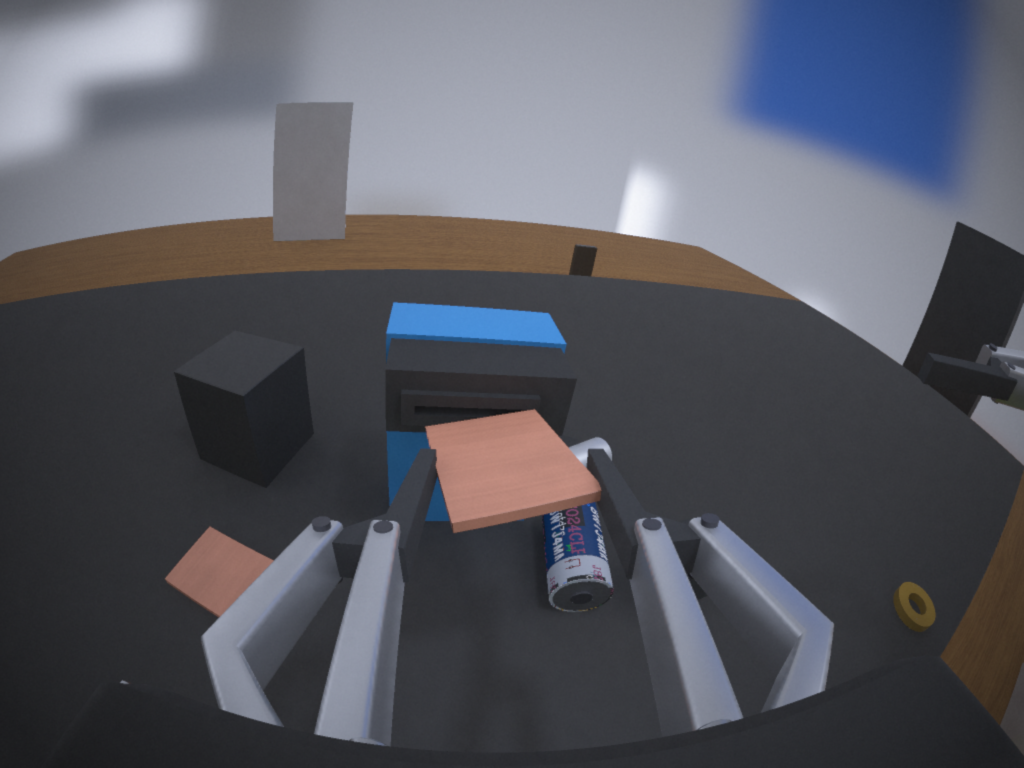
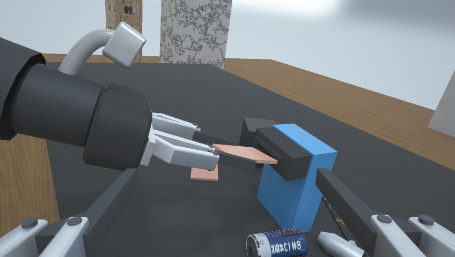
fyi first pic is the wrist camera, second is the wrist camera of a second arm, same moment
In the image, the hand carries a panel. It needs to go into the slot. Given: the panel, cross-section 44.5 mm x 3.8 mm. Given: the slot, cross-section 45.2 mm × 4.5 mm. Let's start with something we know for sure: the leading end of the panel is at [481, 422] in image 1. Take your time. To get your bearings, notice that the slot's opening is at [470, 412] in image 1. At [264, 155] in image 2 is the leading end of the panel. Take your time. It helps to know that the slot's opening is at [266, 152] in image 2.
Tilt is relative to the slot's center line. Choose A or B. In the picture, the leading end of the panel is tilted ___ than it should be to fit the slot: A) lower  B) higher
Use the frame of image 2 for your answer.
A
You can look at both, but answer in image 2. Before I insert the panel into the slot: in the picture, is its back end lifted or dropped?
Lifted
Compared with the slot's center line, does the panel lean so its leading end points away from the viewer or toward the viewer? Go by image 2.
Away
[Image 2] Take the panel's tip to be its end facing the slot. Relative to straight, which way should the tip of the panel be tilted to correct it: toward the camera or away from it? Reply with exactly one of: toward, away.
toward
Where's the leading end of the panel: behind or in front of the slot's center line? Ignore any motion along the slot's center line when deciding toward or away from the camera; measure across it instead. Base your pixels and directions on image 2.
In front
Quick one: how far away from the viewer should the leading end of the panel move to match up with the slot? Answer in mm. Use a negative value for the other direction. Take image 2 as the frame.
2.9
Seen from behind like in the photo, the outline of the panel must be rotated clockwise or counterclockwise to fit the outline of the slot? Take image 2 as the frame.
clockwise
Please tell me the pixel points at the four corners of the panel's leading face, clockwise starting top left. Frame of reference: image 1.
[425, 426], [534, 409], [534, 417], [426, 435]
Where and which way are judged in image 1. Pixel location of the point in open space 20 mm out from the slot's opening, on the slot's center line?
[474, 444]
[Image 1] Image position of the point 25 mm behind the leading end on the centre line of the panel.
[497, 451]
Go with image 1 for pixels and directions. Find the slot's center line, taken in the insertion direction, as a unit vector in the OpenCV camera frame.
[-0.15, -0.53, 0.83]
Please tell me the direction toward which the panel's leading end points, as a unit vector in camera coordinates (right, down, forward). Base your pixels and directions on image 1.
[-0.28, -0.32, 0.90]
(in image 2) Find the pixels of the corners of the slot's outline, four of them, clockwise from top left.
[256, 142], [277, 160], [276, 163], [256, 145]
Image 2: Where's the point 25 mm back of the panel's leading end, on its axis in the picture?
[248, 154]
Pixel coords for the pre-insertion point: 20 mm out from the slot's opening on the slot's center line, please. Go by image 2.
[251, 154]
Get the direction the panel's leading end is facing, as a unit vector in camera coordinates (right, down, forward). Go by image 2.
[0.79, 0.11, 0.60]
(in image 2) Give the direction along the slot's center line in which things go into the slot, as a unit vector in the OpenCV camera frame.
[0.90, -0.06, 0.44]
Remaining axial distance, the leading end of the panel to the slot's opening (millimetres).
4.8 mm
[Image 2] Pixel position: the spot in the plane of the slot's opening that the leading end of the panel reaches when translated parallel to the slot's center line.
[267, 154]
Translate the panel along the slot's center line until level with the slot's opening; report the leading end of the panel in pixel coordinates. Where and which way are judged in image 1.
[480, 415]
